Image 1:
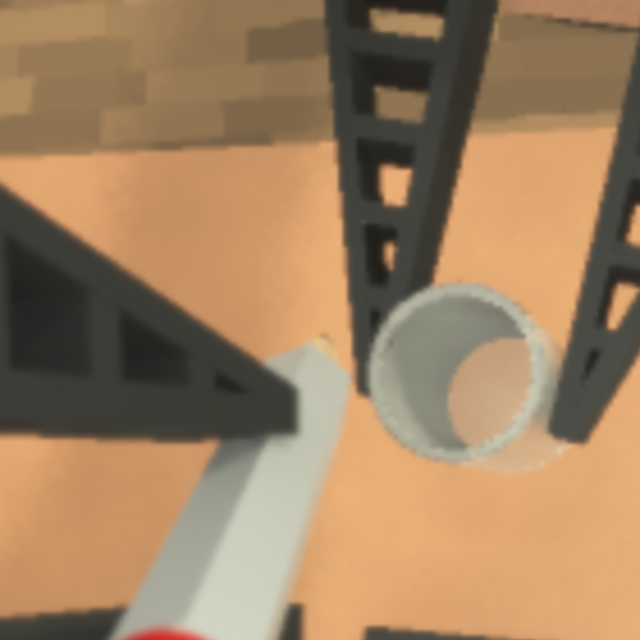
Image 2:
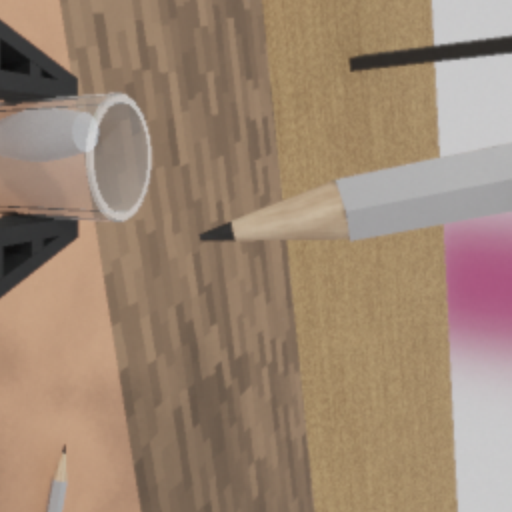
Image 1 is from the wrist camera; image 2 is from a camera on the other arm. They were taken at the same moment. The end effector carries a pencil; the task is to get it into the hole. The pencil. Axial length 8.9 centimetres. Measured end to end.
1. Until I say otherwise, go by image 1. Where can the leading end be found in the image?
[326, 339]

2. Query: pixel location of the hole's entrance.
[454, 372]

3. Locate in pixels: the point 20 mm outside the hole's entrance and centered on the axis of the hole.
[418, 354]

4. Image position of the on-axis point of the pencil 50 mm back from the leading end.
[255, 508]

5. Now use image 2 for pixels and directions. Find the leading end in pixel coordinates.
[200, 237]

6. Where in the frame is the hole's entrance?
[123, 157]

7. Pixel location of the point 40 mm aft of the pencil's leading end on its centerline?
[504, 177]

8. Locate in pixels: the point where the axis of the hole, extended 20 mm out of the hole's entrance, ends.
[247, 156]

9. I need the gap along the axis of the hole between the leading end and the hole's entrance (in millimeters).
13.0 mm

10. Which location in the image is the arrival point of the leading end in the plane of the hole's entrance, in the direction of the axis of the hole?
[122, 232]

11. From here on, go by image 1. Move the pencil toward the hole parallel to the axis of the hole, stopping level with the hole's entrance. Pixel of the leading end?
[356, 352]

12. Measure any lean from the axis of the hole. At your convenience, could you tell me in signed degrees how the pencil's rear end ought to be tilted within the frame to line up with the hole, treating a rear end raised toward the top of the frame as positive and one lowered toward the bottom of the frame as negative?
+21°

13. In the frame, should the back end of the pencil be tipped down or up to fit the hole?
up

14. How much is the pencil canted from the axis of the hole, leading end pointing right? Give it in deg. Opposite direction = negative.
-8

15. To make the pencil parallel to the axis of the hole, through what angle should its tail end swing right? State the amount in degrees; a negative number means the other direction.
-8

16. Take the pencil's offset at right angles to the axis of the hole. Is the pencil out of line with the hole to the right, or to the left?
left

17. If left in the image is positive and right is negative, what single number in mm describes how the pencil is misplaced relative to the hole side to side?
+11.5 mm

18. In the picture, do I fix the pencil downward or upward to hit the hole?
Fix it downward in the picture.

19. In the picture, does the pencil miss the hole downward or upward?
It misses upward in the picture.

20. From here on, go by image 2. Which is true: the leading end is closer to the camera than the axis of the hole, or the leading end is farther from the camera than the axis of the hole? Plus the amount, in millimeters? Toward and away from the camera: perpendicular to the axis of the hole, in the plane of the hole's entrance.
farther, 0.7 mm
